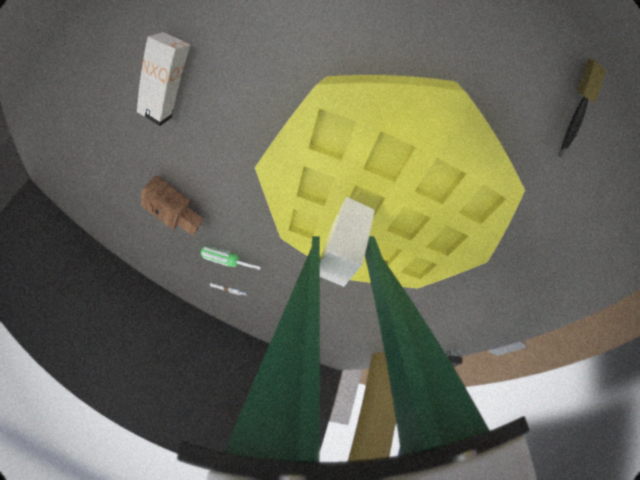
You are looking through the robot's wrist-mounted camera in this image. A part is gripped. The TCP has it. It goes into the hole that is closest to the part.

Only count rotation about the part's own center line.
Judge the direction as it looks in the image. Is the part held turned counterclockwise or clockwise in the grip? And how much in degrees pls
clockwise, 16°

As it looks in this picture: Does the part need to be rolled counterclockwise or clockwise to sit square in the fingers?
counterclockwise

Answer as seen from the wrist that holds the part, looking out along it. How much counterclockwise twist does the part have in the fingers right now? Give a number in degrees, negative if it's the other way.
-16

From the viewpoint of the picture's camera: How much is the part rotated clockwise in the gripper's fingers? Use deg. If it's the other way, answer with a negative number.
16
